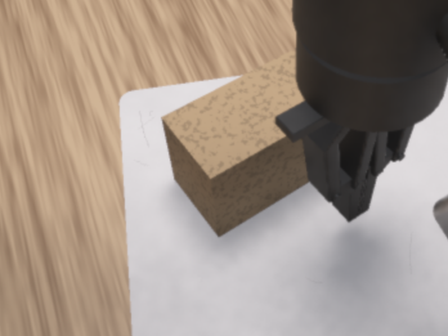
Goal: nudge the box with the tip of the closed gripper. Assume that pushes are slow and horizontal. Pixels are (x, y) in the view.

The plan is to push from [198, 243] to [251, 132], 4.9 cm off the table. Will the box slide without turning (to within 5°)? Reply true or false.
false
